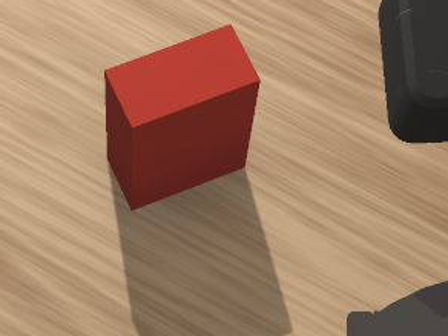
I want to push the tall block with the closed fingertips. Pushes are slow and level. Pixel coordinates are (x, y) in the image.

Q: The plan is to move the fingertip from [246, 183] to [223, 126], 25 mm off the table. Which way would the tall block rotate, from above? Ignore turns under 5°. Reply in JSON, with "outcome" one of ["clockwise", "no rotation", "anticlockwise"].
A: {"outcome": "anticlockwise"}

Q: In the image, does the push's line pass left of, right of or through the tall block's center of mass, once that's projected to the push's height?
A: Right of it

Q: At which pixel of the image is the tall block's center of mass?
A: [178, 121]

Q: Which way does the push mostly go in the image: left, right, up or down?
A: up
